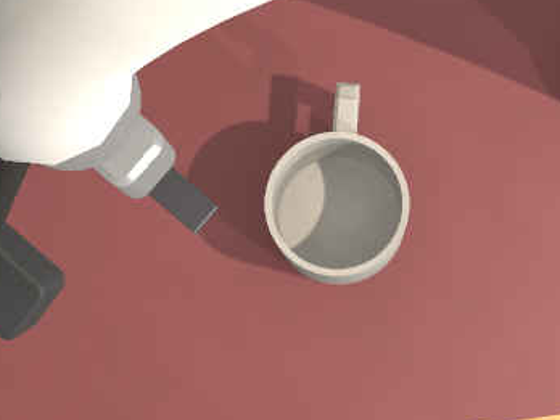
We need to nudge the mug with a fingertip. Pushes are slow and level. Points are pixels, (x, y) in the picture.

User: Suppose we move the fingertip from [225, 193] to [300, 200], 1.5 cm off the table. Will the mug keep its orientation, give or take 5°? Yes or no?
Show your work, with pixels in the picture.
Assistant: In the picture, it goes mostly right.
The center of mass is at [339, 201].
The push's line passes through the center of mass.
Pushing right, through the center of mass, slides it with almost no turn.
Answer: Yes
